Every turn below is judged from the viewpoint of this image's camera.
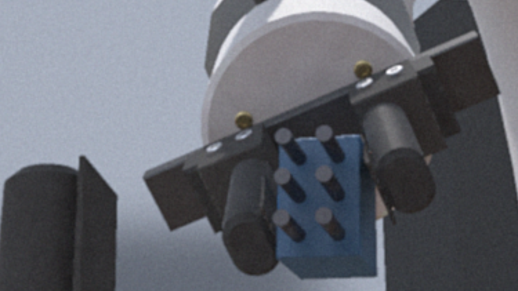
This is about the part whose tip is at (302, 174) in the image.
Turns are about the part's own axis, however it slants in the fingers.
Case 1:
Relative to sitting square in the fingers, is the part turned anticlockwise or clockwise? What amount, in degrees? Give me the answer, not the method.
clockwise, 20 degrees

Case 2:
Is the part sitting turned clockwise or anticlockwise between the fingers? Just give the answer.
clockwise
